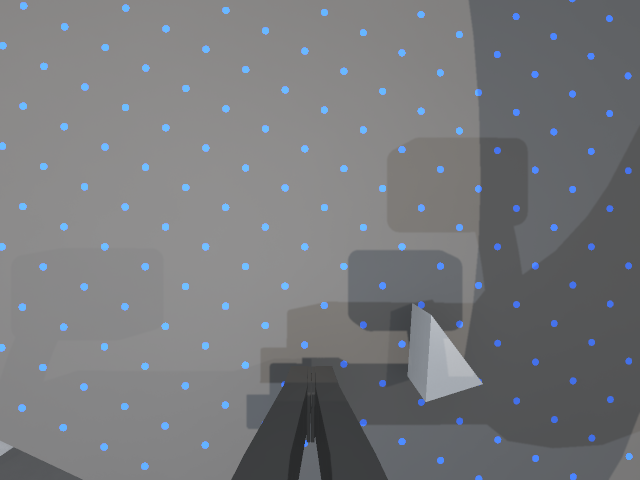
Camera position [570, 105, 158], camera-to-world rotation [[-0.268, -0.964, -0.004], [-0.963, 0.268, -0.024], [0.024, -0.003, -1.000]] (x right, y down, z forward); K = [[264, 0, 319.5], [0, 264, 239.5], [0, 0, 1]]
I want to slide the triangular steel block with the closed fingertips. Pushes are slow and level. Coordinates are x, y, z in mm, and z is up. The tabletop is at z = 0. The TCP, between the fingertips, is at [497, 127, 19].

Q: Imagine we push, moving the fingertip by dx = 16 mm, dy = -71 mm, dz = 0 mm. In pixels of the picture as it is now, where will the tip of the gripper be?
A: [431, 319]

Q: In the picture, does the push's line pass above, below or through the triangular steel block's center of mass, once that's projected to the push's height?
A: Above it

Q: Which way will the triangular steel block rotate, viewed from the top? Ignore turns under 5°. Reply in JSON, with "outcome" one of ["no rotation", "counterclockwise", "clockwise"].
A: {"outcome": "clockwise"}

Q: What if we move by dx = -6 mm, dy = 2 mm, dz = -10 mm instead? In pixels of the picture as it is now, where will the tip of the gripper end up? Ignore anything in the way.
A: [310, 387]

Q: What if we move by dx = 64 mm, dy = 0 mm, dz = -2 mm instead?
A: [279, 269]
